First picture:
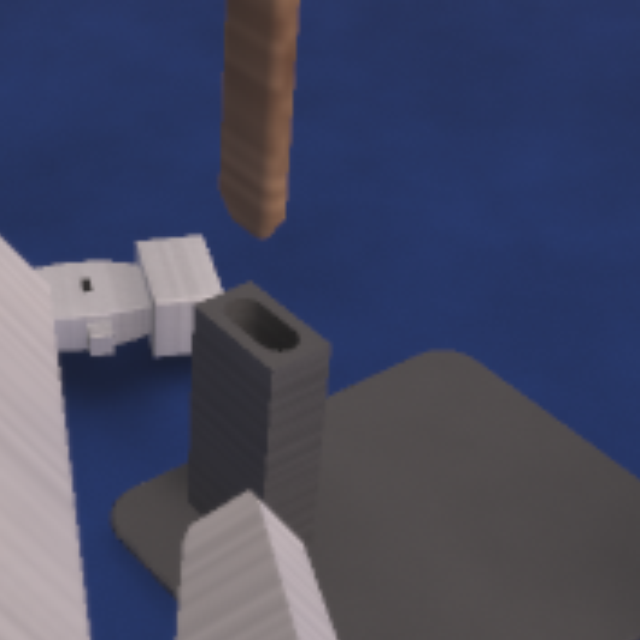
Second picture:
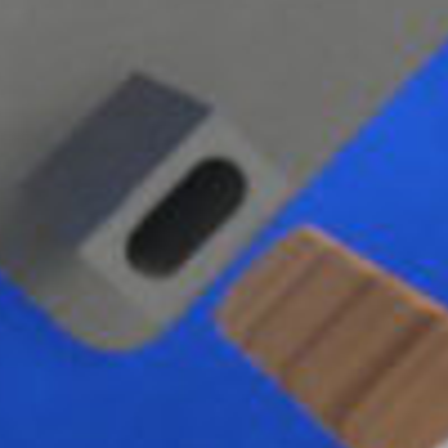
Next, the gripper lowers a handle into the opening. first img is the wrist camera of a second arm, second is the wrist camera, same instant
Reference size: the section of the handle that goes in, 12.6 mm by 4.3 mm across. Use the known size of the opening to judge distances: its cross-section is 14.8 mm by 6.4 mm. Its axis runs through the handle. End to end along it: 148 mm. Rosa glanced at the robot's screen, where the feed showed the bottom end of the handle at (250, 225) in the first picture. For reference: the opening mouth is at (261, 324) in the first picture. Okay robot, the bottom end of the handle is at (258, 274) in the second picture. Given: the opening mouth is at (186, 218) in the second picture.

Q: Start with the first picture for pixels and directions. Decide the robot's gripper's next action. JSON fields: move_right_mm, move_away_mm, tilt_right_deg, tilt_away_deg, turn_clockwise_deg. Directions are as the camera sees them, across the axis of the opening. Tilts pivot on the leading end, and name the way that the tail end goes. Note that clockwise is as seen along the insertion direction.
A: {"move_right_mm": 2.4, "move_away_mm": 2.2, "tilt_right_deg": 0, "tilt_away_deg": 0, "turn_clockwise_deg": 0}
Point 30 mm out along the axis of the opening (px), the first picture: (271, 156)
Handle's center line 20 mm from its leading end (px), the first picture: (256, 104)
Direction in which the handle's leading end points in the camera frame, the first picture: [0.01, 0.81, 0.58]
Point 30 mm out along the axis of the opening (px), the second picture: (261, 273)
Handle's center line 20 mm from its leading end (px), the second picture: (317, 319)
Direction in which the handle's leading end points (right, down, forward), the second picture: [-0.37, -0.20, 0.91]
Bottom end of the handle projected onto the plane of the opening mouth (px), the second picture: (210, 238)
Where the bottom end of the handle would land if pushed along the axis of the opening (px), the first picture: (244, 332)
